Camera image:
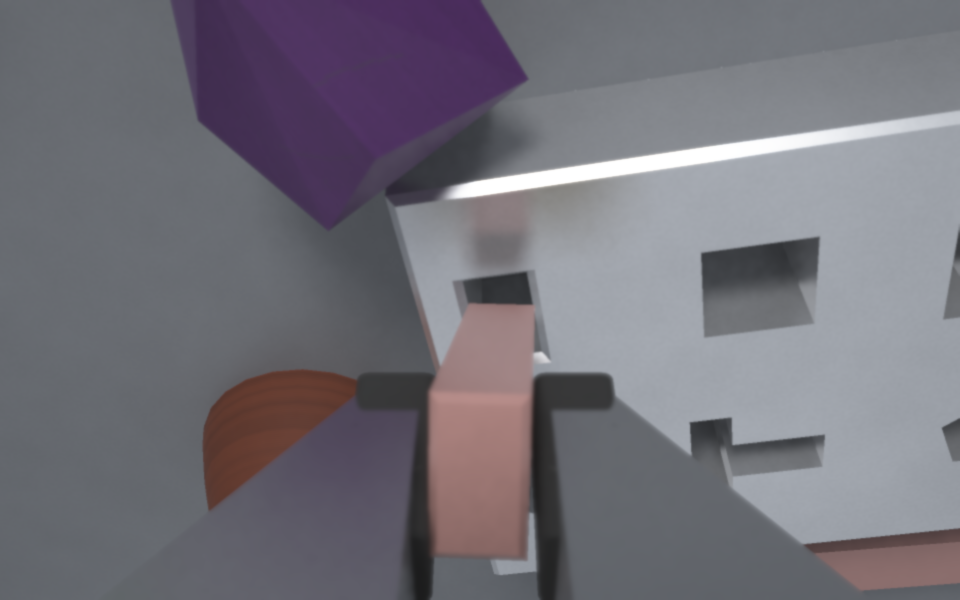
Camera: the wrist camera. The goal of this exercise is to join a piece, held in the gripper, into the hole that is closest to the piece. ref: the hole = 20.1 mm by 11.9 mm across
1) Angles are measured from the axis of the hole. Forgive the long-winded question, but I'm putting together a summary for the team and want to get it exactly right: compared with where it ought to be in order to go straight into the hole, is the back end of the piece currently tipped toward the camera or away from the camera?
Toward
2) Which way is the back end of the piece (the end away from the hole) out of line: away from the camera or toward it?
Toward it
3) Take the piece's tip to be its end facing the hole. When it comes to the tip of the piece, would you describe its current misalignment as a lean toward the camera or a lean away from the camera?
Away
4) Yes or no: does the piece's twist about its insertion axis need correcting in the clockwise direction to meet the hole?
No
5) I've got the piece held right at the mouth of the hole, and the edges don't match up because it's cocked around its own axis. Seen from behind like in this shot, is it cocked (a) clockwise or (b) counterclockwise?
a
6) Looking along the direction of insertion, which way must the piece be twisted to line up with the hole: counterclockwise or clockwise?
counterclockwise
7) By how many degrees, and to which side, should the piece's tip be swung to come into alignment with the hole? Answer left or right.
3 degrees, left
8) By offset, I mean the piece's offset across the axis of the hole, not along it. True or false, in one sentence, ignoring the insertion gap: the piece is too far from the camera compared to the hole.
False, it is not too far from the camera.
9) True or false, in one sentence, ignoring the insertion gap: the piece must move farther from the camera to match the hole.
True, it must move farther from the camera.
